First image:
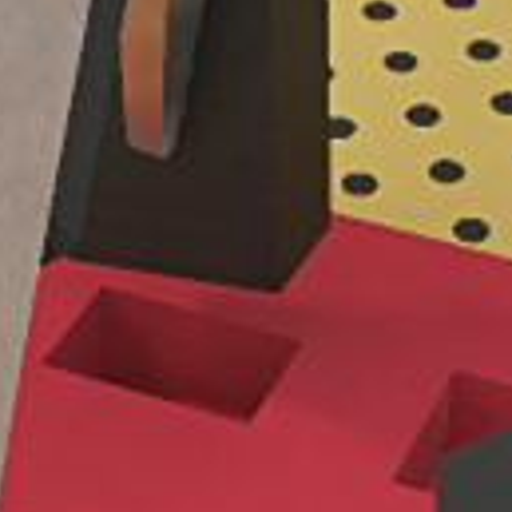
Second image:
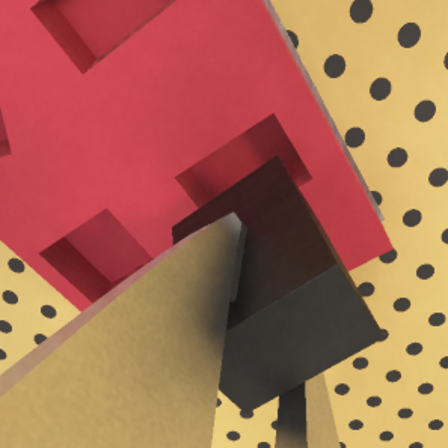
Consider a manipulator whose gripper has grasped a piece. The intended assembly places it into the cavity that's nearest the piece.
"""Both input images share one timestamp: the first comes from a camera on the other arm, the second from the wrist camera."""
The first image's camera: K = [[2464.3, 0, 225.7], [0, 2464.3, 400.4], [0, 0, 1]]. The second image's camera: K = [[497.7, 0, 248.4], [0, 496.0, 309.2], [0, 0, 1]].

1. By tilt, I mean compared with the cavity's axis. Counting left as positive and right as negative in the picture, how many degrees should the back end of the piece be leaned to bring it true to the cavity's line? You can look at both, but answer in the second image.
8°

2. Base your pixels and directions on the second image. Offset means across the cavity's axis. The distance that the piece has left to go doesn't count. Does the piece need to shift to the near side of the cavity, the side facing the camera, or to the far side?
near

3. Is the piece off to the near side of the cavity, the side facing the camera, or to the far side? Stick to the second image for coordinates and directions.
far
